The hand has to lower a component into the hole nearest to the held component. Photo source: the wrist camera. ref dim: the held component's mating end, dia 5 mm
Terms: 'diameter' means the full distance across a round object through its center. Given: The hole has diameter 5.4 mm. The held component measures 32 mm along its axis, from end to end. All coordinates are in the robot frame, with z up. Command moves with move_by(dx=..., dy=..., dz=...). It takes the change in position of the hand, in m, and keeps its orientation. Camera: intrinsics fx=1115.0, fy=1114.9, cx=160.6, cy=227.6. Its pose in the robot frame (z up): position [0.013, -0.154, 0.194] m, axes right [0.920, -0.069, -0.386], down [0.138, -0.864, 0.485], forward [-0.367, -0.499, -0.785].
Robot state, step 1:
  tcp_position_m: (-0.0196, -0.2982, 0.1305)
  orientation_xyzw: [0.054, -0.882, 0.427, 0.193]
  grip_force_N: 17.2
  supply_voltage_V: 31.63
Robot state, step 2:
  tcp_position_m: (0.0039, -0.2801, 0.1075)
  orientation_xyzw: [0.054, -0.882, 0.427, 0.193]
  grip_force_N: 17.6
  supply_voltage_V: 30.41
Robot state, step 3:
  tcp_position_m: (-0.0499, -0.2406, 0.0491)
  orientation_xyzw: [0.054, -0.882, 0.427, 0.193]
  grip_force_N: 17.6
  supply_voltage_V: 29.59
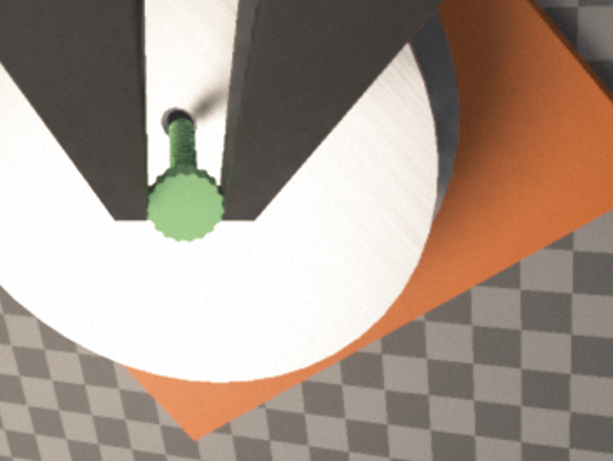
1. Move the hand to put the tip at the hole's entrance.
move_by(dx=-0.0018, dy=-0.0003, dz=-0.0028)
